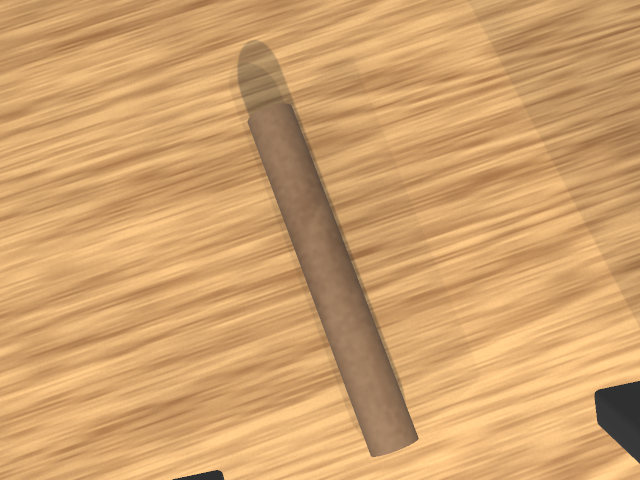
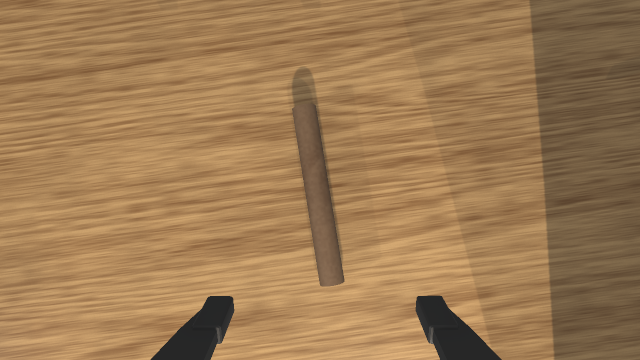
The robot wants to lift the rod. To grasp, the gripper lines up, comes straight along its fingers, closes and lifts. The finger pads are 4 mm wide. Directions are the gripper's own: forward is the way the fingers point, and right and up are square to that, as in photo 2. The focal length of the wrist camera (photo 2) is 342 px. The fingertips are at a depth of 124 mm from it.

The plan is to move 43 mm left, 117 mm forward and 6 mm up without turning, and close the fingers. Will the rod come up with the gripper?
No

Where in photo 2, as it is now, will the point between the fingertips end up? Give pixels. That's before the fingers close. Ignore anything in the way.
[262, 191]
